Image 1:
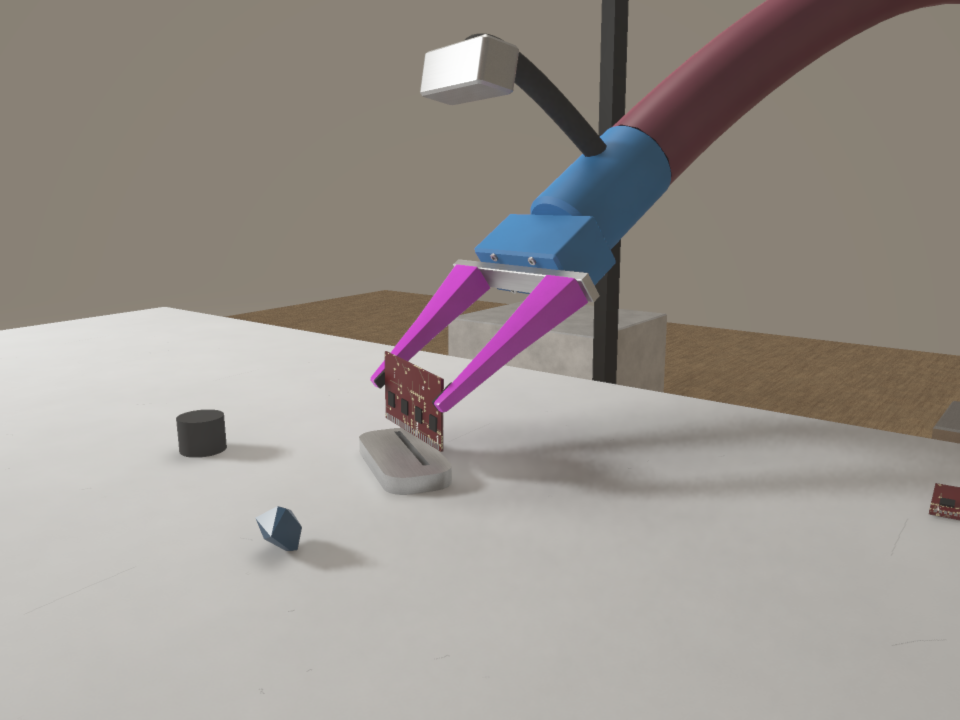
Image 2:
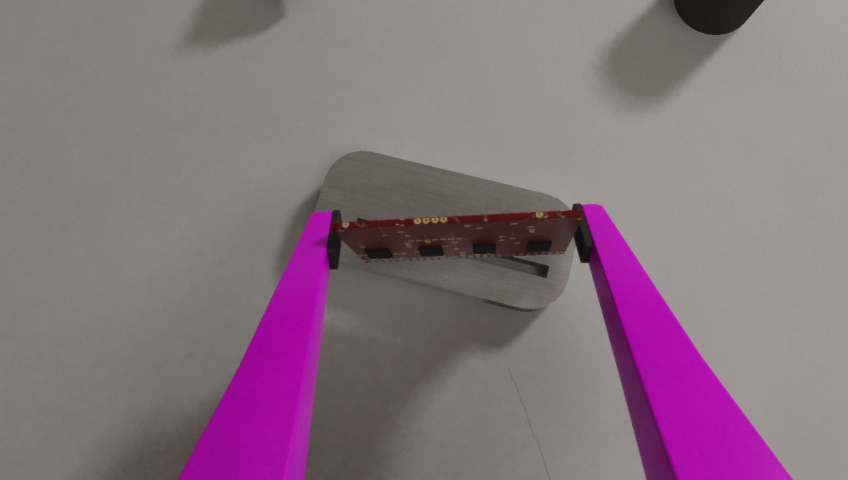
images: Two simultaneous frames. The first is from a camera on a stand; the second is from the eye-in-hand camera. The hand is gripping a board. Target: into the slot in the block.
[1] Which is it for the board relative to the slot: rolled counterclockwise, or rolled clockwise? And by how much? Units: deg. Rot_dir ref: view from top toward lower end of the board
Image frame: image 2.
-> 16° counterclockwise

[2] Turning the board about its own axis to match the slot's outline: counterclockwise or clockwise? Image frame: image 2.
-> Clockwise
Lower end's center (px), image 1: (413,434)

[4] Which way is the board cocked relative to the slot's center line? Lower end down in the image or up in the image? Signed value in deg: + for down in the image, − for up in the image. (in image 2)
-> +1
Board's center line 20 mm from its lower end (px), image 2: (459,239)
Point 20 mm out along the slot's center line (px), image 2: (451,232)
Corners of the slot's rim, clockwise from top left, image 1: (393,431), (400,430), (430,464), (422,465)
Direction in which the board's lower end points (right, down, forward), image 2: [0.11, 0.23, 0.97]
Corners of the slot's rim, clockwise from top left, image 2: (357,217), (549,265), (546,278), (354,229)

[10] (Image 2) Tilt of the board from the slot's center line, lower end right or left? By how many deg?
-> 5° right

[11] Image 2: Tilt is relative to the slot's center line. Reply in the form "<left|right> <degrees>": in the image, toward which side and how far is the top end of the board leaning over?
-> left 5
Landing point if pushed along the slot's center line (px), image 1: (413,444)
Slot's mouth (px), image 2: (450,247)
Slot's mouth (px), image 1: (410,447)

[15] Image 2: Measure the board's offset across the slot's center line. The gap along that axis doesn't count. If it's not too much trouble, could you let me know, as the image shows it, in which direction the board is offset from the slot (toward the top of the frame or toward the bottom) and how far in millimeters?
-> Toward the bottom of the frame, 4 mm
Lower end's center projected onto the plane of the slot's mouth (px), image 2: (462,259)
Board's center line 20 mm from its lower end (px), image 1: (412,399)

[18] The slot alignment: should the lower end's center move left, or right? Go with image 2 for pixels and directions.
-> Left
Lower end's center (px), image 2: (463,255)
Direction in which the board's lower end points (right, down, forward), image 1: [-0.02, 0.95, 0.31]
